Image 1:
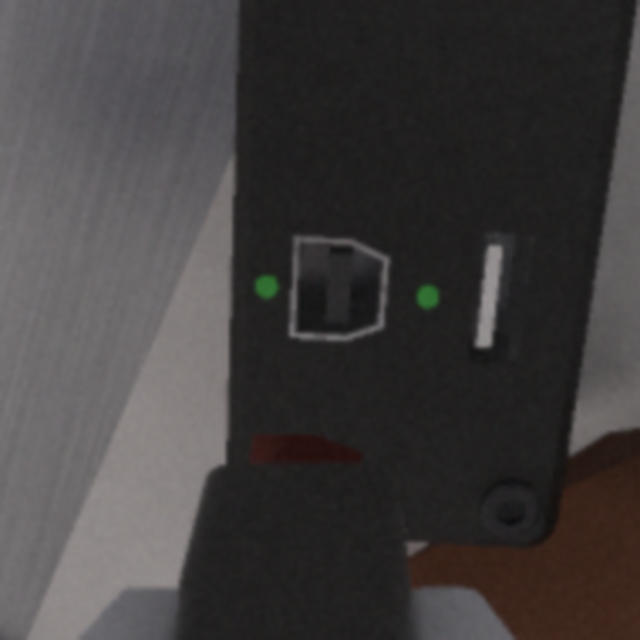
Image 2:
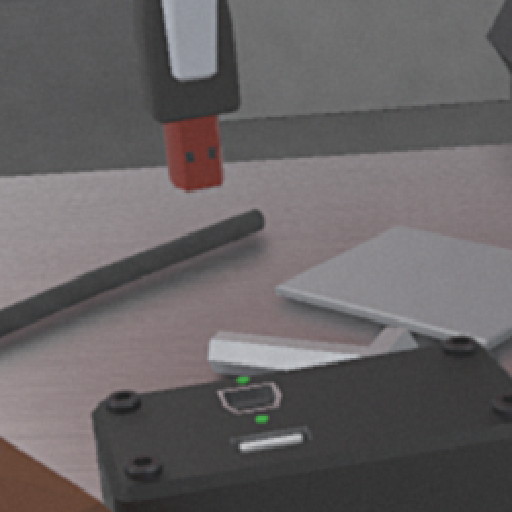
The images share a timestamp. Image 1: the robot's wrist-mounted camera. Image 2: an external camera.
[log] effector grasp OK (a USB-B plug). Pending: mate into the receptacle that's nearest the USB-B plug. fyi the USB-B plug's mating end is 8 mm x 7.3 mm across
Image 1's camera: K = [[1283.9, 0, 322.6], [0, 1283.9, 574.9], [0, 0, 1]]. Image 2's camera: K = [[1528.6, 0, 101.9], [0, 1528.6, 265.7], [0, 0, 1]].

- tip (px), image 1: (308, 488)
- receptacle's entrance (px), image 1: (339, 290)
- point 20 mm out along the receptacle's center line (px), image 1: (338, 351)
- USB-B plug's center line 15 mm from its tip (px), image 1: (301, 587)
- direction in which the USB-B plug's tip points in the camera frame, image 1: [0.01, -0.44, 0.90]
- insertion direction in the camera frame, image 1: [0.01, -0.44, 0.90]
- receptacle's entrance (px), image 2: (251, 398)
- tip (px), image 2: (199, 183)
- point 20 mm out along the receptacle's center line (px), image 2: (240, 286)
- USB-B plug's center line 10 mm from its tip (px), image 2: (192, 122)
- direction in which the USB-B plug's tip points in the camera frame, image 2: [0.12, 0.93, 0.36]
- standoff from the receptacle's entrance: 37.6 mm
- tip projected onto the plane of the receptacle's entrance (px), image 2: (221, 398)
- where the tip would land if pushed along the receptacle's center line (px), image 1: (318, 337)

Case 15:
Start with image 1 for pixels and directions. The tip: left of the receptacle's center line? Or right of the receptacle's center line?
left

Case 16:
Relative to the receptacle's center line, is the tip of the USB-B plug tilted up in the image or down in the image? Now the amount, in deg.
0 degrees

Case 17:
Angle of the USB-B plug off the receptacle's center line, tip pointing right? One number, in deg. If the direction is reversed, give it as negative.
0

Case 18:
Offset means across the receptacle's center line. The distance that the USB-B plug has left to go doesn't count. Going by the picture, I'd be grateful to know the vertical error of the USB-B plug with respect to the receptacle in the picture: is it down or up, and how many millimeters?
Down, 4.5 mm

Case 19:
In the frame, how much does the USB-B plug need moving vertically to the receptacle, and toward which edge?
4.5 mm, toward the top edge

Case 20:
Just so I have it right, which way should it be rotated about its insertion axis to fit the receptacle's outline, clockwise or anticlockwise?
Clockwise

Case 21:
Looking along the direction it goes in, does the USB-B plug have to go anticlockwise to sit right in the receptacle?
No

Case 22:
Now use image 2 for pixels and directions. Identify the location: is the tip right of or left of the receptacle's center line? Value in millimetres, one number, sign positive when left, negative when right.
4.8
